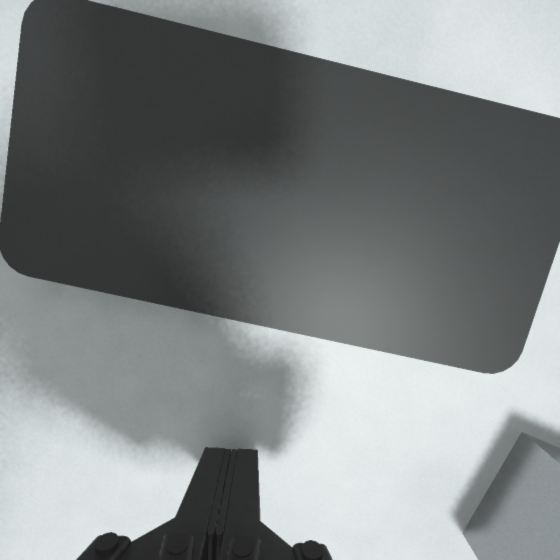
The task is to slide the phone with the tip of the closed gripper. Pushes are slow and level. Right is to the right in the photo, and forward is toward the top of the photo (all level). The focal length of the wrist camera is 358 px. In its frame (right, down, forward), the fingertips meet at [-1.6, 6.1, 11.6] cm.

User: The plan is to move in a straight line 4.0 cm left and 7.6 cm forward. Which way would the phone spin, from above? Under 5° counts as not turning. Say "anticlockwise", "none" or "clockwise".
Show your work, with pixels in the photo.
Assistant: The push goes from [230, 466] to [88, 228].
In the photo, it goes mostly up.
The center of mass is at [290, 200].
The push's line passes left of the center of mass.
Pushing up, left of the center of mass, turns it clockwise.
Answer: clockwise

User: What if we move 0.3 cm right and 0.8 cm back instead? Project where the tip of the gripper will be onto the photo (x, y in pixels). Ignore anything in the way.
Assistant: [241, 487]
